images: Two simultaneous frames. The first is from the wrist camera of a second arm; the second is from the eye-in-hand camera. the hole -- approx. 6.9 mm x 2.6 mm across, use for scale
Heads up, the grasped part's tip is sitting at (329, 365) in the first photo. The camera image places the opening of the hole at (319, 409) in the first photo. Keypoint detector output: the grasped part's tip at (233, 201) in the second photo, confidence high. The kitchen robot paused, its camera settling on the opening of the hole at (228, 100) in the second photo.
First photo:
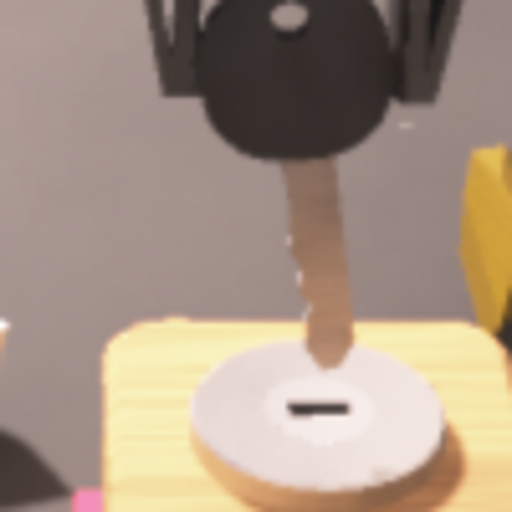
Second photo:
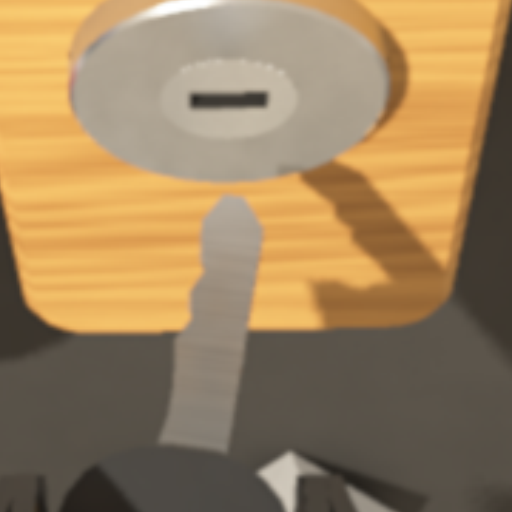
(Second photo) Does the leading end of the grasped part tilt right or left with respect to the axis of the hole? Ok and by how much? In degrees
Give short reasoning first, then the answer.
Leading end at (233, 201)
20 mm back along its center line: (199, 399)
If it were straight, that would be at (236, 407)
The difference has a component of 36.9 px left
At about 11.91 px/mm, that's 36.9 / 11.91 = 3.1 mm
Its rear end leans asin(3.1 / 20) = 9° that way, so its leading end points right
So: 9 degrees right

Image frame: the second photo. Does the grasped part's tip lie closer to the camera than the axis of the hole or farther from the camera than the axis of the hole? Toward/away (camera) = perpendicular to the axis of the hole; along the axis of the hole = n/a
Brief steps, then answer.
The second photo: leading end at (233, 201), hole at (228, 100)
The first photo: leading end at (329, 365), hole at (319, 409)
Let g be the gap along the axis, d the offset away from the second photo's camera, and s the offset to the right in the second photo
s ≈ 0.3 mm
In the second photo it looks 8.8 mm out along the axis: 0.83 g + 0.56 d = 8.8
In the first photo it looks 4.8 mm out along the axis: 0.81 g - 0.58 d + 0.08 s = 4.8
Solving: g = 8.3 mm, d = 3.4 mm
So: Farther

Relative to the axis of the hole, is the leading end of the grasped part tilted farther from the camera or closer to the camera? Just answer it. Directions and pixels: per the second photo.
Farther

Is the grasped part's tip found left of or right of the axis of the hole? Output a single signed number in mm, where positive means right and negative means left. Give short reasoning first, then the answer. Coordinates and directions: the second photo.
Leading end at (233, 201), hole at (228, 100)
Gap along the axis ≈ 8.3 mm
Pushed straight in, it lands at (232, 121)
Its miss has a component of 3.4 px right
Scale that way ≈ 11.26 px/mm
Offset = 3.4 / 11.26 = 0.3 mm
So: 0.3
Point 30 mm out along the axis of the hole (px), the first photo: (336, 174)
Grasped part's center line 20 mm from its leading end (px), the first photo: (310, 201)
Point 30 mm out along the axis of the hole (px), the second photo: (232, 409)
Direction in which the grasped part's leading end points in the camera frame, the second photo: [0.16, -0.89, 0.42]
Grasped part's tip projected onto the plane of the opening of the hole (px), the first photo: (324, 427)

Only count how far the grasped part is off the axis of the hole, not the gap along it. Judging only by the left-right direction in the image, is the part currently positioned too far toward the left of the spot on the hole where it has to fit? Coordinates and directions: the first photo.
No

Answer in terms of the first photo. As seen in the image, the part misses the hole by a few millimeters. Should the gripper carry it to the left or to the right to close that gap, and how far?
To the left, 0.7 mm
